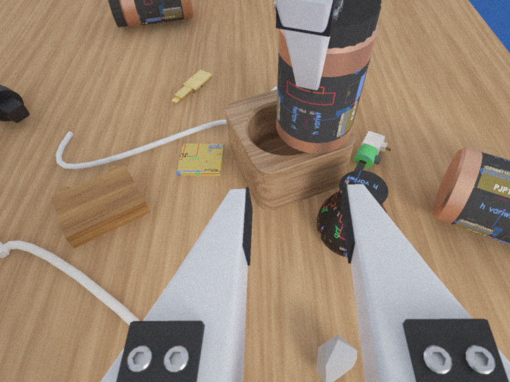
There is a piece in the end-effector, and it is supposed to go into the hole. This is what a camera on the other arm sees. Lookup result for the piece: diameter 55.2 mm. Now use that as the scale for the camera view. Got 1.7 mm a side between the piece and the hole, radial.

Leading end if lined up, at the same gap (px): [285, 121]
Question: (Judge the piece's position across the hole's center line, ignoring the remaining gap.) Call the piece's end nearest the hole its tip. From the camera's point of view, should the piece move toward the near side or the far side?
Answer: Toward the far side.
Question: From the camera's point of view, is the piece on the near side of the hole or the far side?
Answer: The near side.
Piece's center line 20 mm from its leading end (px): [316, 106]
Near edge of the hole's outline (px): [282, 153]
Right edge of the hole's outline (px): [323, 128]
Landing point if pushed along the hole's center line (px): [312, 132]
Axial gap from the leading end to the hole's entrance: 5 mm
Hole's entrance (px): [285, 126]
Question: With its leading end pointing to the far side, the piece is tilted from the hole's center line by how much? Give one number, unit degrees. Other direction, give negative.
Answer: 3
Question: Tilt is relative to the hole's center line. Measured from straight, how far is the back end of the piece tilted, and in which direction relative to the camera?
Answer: 3°, toward the camera
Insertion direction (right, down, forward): [0.02, 0.61, 0.80]
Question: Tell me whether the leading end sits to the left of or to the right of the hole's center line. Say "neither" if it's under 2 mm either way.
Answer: Right
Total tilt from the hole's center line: 3°
